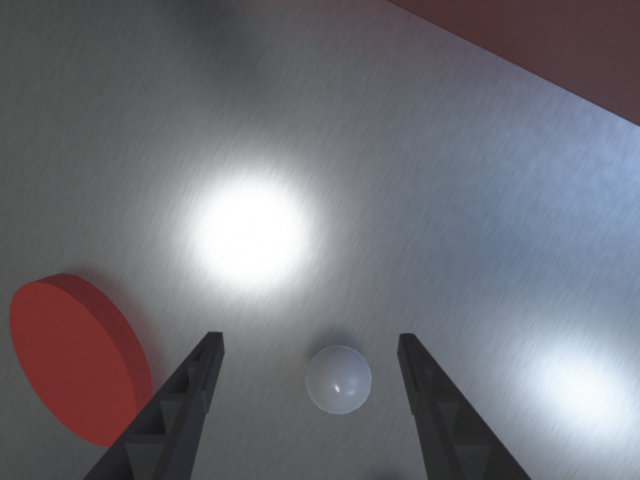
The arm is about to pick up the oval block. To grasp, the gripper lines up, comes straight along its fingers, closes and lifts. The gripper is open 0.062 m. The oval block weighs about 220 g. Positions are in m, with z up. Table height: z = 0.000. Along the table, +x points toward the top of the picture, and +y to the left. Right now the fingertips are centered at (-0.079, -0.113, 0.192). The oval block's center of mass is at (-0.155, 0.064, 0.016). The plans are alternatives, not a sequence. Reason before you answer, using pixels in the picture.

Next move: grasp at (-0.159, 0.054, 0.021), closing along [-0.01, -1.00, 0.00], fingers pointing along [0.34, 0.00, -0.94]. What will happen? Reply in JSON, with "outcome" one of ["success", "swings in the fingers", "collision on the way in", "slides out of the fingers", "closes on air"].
Open fingertips: (53, 365) and (135, 365)
Their height above the table: 0.021 m
Way in: a finger hits the oval block at (131, 383).
Answer: {"outcome": "collision on the way in"}

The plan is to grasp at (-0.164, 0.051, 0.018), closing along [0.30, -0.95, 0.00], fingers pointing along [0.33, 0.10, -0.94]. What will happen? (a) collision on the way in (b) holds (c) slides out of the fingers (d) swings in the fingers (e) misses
Open fingertips: (63, 381) and (139, 358)
Their height above the table: 0.018 m
Way in: a finger hits the oval block at (56, 403).
Answer: a

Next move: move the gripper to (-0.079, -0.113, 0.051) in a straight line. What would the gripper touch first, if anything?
Path of the gripper's tip: (311, 342) to (312, 269)
Height above the table: 0.192 m to 0.051 m
Nothing is in the way.
Answer: Nothing

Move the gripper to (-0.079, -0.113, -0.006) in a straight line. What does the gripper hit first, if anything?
Path of the gripper's tip: (311, 342) to (312, 256)
Height above the table: 0.192 m to -0.006 m
After 0.191 m, a finger hits the table at (352, 263).
Answer: The table
